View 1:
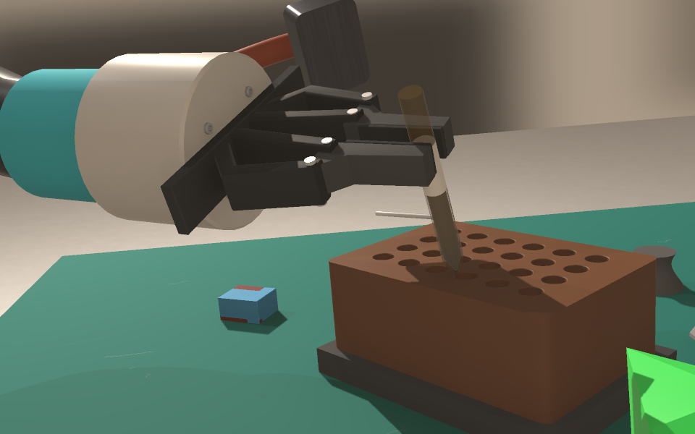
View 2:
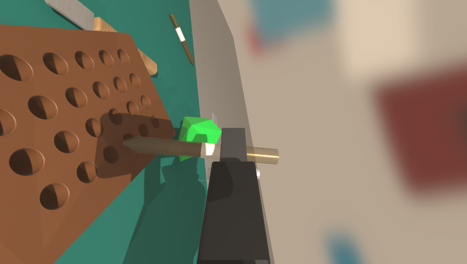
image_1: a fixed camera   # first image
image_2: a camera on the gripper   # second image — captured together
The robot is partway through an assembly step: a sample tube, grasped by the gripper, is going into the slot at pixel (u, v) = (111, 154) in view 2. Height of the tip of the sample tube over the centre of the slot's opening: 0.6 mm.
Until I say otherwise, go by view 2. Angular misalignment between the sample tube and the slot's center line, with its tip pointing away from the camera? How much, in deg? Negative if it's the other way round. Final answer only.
-18

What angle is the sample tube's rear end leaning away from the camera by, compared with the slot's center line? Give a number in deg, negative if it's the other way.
18

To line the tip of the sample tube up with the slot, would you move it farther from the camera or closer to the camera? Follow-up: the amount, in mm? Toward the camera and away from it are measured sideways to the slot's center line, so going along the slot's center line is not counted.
closer, 9 mm

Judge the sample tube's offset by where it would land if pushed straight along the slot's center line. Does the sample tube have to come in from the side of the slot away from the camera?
Yes

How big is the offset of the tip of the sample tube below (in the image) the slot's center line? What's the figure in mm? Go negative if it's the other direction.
-5

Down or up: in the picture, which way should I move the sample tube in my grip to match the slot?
down

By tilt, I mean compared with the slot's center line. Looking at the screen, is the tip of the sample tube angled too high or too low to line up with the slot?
Too high

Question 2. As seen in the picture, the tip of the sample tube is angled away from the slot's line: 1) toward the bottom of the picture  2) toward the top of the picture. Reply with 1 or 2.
2
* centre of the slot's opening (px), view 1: (436, 269)
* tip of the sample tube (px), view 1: (456, 270)
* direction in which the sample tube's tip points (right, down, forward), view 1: [0.26, 0.75, 0.61]
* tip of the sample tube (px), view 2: (121, 143)
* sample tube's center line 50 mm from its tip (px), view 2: (205, 150)
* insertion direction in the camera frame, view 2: [-0.94, 0.23, 0.24]
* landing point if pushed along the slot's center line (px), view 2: (120, 143)
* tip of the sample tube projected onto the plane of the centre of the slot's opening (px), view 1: (456, 271)
